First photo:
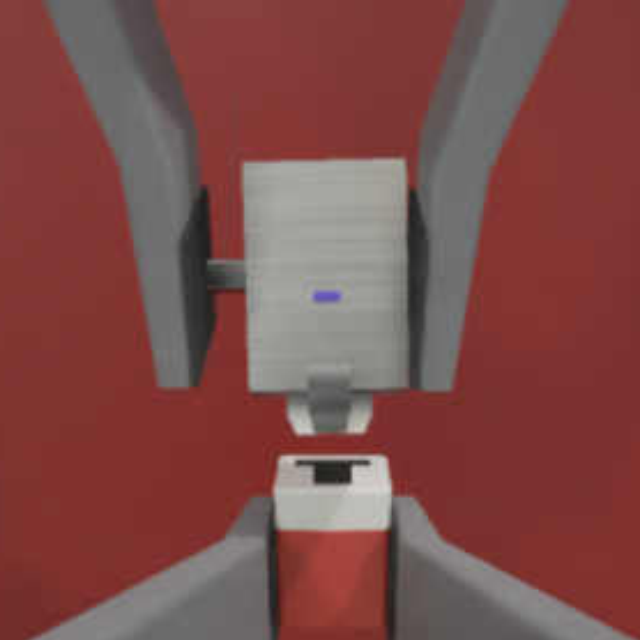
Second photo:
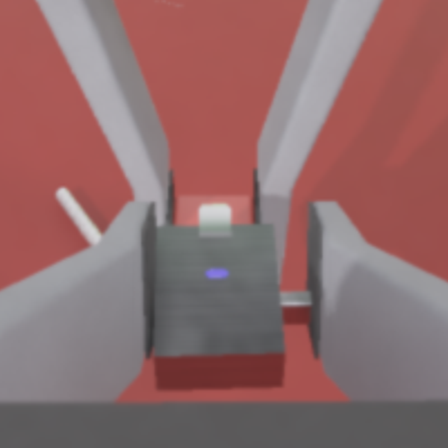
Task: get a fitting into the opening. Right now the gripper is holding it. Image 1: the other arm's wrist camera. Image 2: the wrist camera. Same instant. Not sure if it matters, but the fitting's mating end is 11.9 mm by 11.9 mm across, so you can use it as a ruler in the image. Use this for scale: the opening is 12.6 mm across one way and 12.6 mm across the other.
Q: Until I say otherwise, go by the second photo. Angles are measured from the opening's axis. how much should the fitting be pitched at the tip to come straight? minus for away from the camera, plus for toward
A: -19°
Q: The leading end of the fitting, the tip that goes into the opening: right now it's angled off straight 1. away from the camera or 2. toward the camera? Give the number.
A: 2
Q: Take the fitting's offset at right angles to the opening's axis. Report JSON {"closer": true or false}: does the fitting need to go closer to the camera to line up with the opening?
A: {"closer": false}
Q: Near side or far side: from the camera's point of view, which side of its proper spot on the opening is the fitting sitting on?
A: Near side
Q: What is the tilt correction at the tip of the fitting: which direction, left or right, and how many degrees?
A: Right, 2°
